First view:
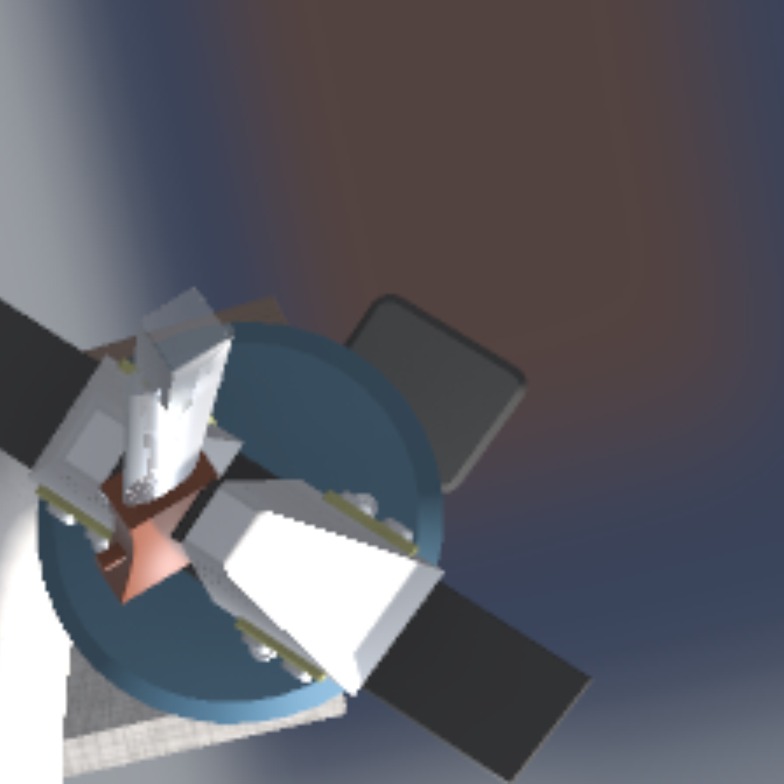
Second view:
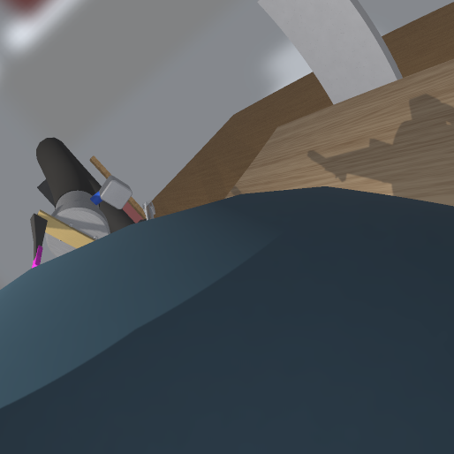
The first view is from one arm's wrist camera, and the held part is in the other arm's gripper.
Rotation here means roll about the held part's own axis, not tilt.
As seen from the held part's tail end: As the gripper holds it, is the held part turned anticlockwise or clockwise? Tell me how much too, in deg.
23° anticlockwise
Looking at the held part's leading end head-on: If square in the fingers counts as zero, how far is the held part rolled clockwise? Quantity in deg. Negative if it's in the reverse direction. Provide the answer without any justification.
23
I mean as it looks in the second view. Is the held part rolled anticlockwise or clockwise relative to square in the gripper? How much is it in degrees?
23° anticlockwise
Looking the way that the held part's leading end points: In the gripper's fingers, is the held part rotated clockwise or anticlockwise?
Anticlockwise
